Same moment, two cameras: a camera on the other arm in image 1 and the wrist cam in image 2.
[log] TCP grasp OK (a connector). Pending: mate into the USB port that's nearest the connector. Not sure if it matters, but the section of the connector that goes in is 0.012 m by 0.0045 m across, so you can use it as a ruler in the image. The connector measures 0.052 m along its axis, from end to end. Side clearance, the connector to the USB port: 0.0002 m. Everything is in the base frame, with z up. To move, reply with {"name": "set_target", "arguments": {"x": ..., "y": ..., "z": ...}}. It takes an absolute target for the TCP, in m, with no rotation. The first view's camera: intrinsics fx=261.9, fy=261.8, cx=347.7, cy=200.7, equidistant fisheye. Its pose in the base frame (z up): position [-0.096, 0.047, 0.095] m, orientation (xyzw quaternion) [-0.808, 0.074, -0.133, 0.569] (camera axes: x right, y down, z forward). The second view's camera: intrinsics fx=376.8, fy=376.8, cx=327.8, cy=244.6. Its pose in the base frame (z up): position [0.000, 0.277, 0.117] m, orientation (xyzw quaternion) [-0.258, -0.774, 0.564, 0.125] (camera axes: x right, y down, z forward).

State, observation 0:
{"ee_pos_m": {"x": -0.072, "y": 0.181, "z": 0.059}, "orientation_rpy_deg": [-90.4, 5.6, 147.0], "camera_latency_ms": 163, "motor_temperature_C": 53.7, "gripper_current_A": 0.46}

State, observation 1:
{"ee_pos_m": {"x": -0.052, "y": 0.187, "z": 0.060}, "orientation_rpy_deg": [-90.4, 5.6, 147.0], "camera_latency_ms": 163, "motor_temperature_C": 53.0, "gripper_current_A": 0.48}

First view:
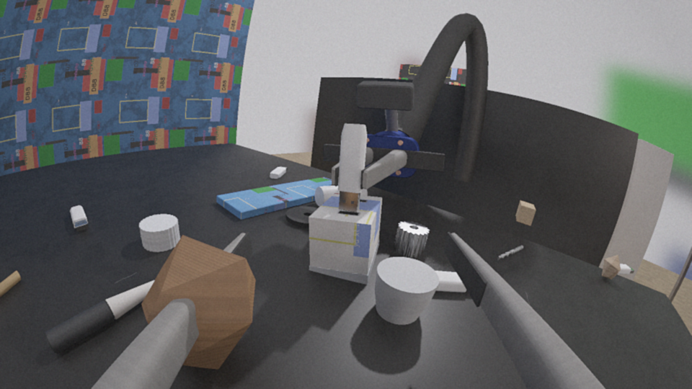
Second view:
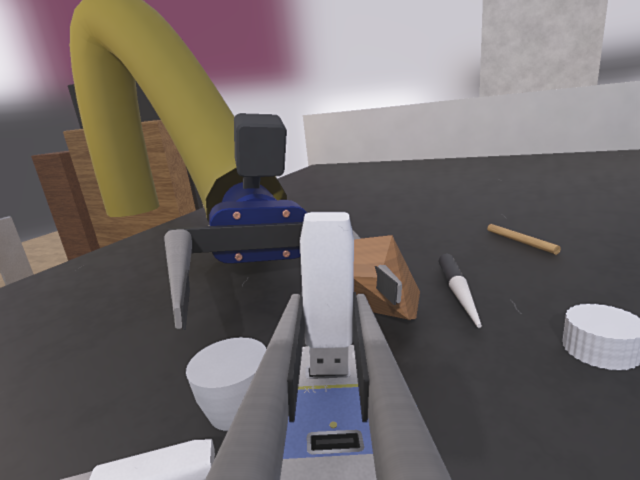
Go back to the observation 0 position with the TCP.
{"name": "set_target", "arguments": {"x": -0.072, "y": 0.181, "z": 0.059}}
